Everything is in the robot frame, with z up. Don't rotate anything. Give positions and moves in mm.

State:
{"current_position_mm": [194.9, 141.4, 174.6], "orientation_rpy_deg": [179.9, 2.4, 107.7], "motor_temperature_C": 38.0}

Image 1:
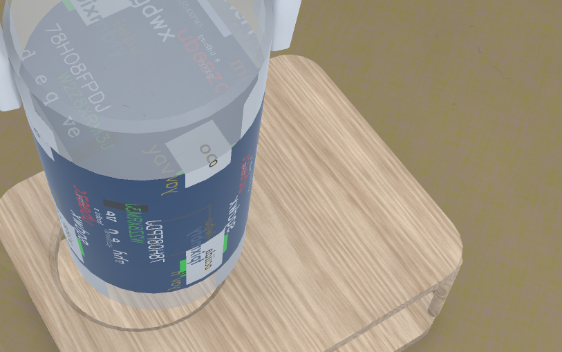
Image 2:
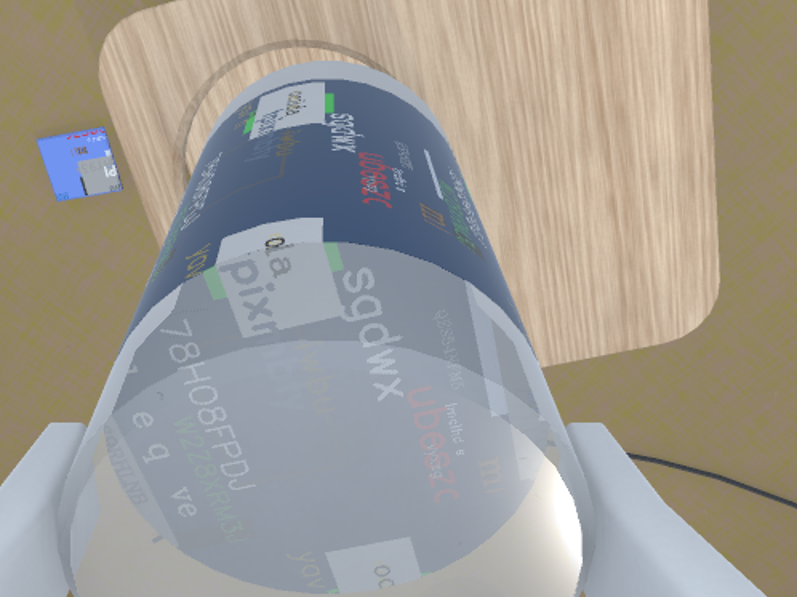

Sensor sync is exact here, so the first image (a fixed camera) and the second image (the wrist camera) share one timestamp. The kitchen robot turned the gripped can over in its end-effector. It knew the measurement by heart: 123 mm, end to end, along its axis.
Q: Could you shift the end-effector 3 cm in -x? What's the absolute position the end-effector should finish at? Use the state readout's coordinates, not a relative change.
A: [164.9, 141.4, 174.6]
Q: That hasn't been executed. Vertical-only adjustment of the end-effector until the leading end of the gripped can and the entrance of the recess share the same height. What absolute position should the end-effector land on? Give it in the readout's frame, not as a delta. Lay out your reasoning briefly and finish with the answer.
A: Now at [194.9, 141.4, 174.6]
Move by [0.0, 0.0, -9.4]
x: 194.9 + 0.0 = 194.9
y: 141.4 + 0.0 = 141.4
z: 174.6 - 9.4 = 165.2
Answer: [194.9, 141.4, 165.2]
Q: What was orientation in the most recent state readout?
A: [179.9, 2.4, 107.7]
